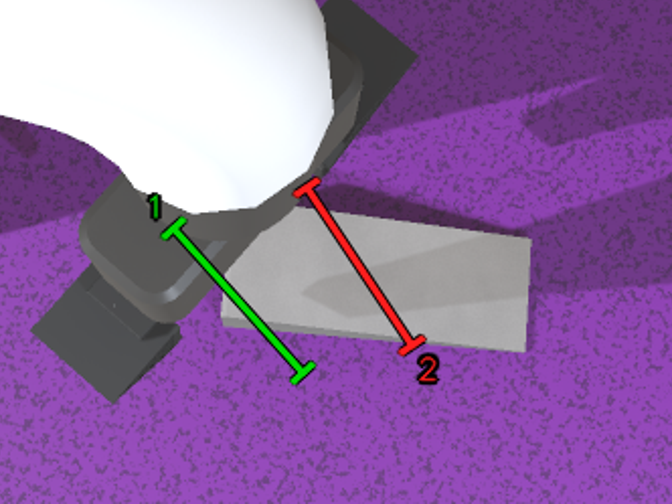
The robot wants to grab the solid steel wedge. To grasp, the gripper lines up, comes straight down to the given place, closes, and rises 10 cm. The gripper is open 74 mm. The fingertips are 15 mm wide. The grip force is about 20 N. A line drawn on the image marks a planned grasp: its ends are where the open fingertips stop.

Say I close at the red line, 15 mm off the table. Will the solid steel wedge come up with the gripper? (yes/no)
no
